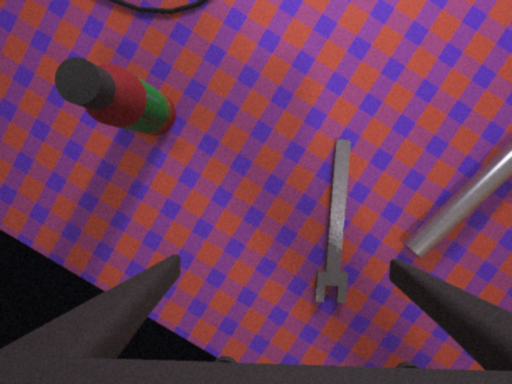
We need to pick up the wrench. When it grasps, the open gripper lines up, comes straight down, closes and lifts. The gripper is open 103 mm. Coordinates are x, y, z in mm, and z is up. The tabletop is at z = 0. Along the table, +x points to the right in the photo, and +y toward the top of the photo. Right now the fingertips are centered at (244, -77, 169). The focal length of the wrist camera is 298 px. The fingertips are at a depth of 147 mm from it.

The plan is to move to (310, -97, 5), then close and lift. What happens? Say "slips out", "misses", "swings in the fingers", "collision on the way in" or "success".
success

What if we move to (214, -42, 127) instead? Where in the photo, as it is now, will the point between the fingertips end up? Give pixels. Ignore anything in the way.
(231, 188)

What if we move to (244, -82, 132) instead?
(280, 253)

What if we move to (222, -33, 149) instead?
(241, 175)

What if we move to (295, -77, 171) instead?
(388, 269)
